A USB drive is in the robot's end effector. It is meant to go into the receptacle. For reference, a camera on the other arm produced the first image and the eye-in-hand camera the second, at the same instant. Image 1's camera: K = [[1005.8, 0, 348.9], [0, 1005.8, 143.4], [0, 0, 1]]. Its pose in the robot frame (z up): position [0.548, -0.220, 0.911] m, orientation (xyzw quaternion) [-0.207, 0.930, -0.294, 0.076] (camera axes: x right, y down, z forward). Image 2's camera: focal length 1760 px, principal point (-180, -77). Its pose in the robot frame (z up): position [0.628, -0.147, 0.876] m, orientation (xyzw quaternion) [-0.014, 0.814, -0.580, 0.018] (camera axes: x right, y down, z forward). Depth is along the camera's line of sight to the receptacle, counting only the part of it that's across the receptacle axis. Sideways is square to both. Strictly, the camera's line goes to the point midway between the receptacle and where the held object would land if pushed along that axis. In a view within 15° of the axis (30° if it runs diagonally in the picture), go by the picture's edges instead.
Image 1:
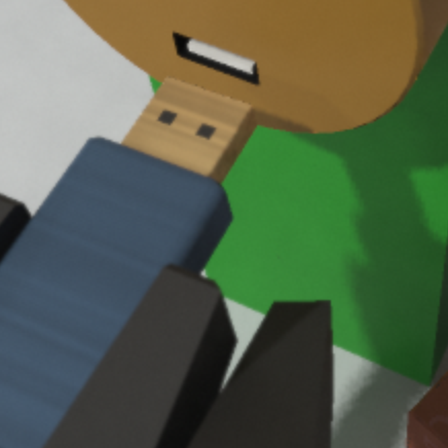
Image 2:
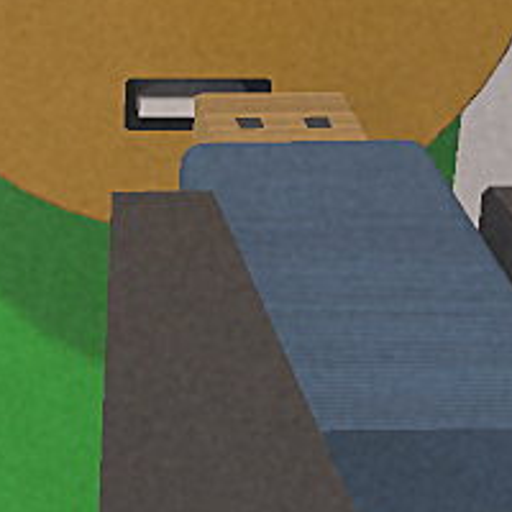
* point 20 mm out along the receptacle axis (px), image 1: (132, 175)

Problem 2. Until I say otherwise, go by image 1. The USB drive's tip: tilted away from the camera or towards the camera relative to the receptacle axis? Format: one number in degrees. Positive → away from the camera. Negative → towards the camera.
-0.6

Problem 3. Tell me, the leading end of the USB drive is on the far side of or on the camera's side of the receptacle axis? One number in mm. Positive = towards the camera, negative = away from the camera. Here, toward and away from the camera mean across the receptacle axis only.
4.3

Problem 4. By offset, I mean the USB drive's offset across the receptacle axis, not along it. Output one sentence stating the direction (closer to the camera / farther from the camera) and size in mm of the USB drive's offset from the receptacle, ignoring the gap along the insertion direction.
The USB drive is 4.3 mm closer to the camera.
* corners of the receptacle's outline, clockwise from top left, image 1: (171, 30), (256, 61), (260, 86), (177, 56)
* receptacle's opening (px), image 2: (197, 104)

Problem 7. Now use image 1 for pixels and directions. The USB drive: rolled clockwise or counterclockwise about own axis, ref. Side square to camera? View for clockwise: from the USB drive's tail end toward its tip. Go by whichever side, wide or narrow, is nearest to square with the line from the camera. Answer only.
counterclockwise
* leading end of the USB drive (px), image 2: (266, 116)
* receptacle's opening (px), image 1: (215, 58)
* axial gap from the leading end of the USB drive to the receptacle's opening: 7.7 mm
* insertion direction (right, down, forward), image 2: [0.04, -0.33, 0.94]
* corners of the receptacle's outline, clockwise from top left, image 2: (126, 77), (272, 78), (268, 131), (123, 130)
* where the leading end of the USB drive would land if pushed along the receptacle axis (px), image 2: (249, 78)

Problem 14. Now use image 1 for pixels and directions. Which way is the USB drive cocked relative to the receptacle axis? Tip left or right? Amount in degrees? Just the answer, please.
1.4° left
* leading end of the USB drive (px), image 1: (212, 100)
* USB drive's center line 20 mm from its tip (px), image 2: (325, 241)
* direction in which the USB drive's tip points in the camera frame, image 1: [0.41, -0.76, 0.50]
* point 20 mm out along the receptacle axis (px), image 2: (238, 215)
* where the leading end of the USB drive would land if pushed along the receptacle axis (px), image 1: (243, 56)

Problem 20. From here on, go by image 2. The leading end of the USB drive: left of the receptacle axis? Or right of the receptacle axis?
right
